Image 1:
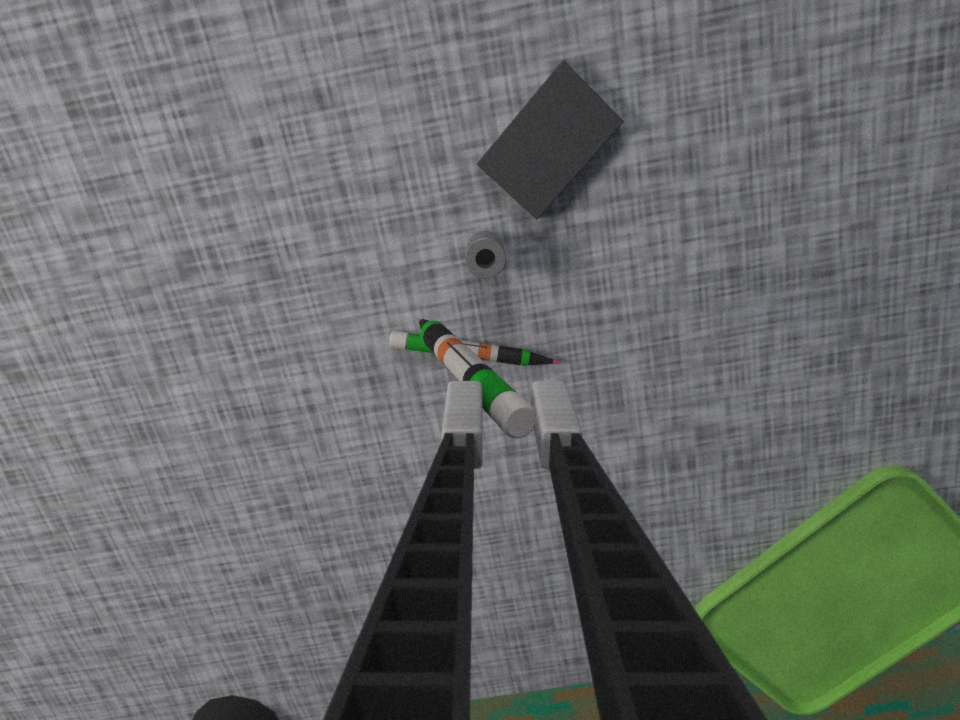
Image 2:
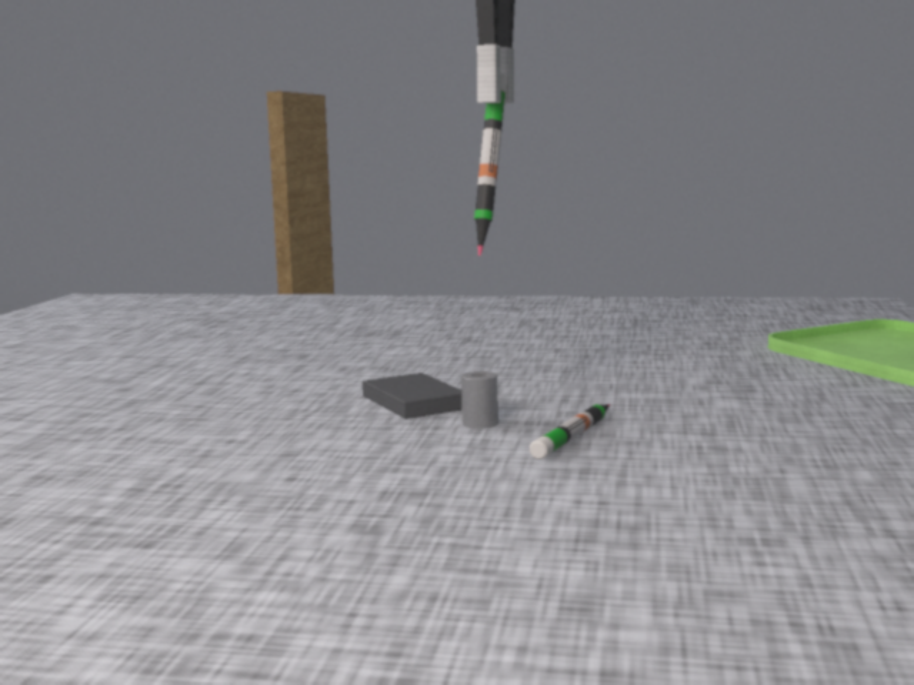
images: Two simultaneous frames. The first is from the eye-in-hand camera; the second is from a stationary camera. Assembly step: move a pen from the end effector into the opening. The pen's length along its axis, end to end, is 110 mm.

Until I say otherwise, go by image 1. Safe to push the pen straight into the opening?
Not yet. Tilt the pen's rear end 20 deg left, pivoting on its leading end. Shift the pen 29.8 mm right and 12.4 mm toward the top of the picture. Then slide it straight in.
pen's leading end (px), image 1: (419, 319)
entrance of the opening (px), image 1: (485, 258)
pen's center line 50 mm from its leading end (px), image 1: (454, 354)
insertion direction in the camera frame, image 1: [0.00, -0.34, 0.94]
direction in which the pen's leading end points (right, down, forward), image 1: [-0.35, -0.32, 0.88]
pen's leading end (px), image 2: (479, 255)
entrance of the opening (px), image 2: (479, 374)
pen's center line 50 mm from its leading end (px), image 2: (488, 172)
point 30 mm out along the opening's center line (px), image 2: (478, 327)
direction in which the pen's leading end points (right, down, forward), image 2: [-0.10, 0.99, -0.13]
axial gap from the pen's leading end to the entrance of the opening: 79.0 mm
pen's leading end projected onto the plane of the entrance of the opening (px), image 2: (482, 387)
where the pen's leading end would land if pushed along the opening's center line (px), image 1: (432, 280)

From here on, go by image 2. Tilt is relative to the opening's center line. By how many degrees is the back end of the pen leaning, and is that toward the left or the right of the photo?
7°, toward the right.

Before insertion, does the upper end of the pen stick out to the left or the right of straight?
right

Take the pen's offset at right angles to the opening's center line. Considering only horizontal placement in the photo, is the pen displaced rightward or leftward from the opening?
It's displaced rightward.
